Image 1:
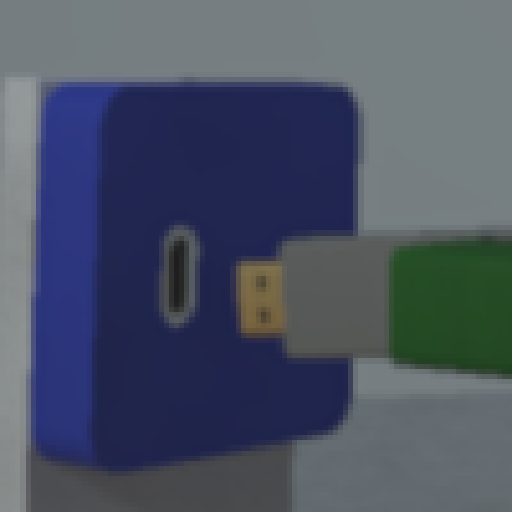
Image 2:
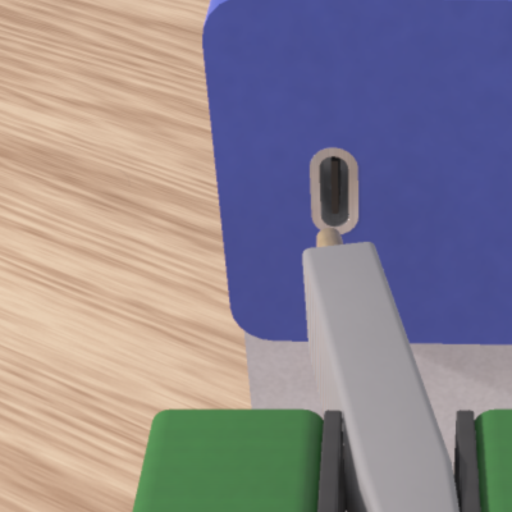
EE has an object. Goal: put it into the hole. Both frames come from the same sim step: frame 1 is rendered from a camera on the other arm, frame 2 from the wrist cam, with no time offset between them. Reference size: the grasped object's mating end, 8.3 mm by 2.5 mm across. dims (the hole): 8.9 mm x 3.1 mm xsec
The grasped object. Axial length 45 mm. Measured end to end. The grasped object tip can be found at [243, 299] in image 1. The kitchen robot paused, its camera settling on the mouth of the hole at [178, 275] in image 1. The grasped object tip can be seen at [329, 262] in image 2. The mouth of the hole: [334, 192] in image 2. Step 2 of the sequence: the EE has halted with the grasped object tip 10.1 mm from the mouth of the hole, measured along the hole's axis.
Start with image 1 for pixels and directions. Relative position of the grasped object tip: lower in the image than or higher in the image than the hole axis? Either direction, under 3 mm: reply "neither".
neither
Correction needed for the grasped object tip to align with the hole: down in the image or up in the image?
Up
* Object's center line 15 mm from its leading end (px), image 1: [362, 295]
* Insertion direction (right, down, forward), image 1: [-0.81, 0.00, 0.59]
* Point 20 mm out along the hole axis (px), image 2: [325, 309]
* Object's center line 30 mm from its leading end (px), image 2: [383, 447]
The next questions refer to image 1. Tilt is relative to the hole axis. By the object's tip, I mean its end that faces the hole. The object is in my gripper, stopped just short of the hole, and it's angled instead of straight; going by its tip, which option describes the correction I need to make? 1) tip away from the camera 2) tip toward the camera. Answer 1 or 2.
1
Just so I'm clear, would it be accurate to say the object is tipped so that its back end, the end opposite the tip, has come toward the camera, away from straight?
No
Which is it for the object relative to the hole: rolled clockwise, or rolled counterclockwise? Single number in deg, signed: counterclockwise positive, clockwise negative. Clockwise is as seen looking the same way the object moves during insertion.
1
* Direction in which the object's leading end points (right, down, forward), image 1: [-0.91, 0.09, 0.41]
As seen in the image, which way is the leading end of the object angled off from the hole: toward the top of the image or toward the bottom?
bottom
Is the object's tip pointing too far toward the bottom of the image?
Yes
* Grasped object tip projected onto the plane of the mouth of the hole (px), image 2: [334, 205]
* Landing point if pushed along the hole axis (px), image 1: [177, 291]
